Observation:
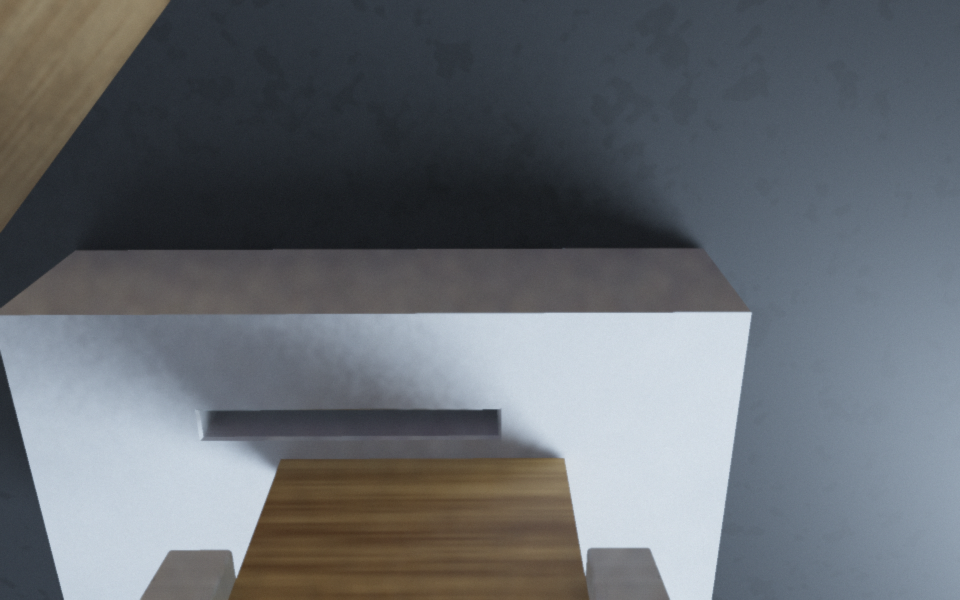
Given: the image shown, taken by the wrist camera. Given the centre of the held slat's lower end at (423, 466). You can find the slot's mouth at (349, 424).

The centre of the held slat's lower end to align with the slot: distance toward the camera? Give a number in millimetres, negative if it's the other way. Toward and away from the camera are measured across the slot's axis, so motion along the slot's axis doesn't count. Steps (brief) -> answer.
Leading end at (423, 466), slot at (349, 424)
Gap along the axis ≈ 0.1 mm
Pushed straight in, it lands at (423, 466)
Its miss has a component of 29.7 px away from the camera
Scale that way ≈ 4.59 px/mm
Offset = 29.7 / 4.59 = 6.5 mm
Answer: +6.5
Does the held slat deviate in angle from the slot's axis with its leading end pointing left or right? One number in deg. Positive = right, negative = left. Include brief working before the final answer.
Leading end at (423, 466)
30 mm back along its center line: (412, 579)
If it were straight, that would be at (412, 579)
The difference has a component of 0.0 px left
At about 6.5 px/mm, that's 0.0 / 6.5 = 0.0 mm
Its rear end leans asin(0.0 / 30) = 0° that way
Answer: 0
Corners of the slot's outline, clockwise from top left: (198, 412), (498, 410), (498, 437), (202, 438)
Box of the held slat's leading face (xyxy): [280, 457, 564, 476]
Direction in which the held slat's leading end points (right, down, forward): [-0.01, -0.39, 0.92]
